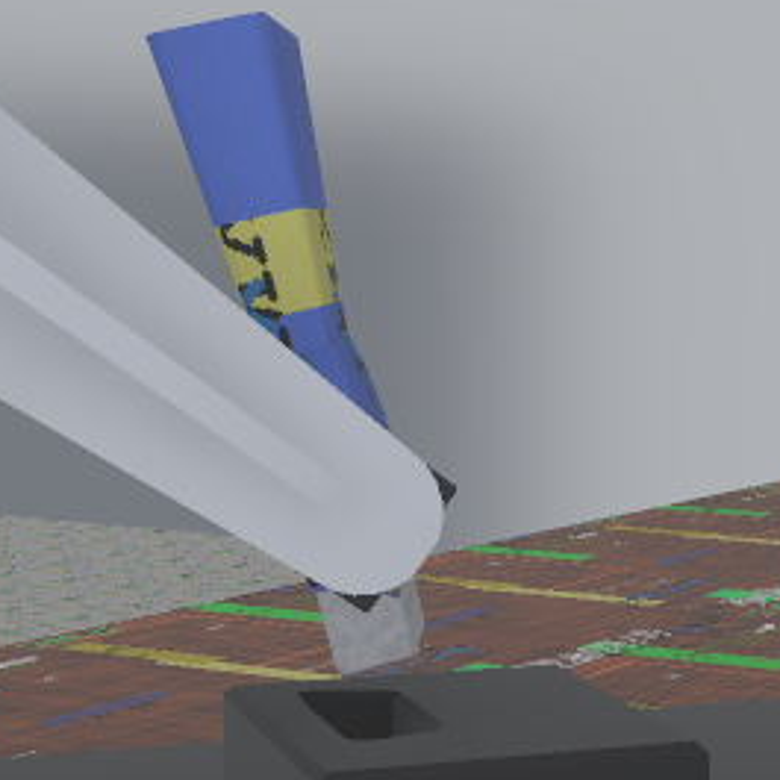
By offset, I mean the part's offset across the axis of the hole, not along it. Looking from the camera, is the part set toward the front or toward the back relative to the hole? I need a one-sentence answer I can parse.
It is set toward the back.
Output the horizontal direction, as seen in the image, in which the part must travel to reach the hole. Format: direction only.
left
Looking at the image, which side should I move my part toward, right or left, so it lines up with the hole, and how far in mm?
Left, 1 mm
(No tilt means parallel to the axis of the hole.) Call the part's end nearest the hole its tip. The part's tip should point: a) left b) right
a
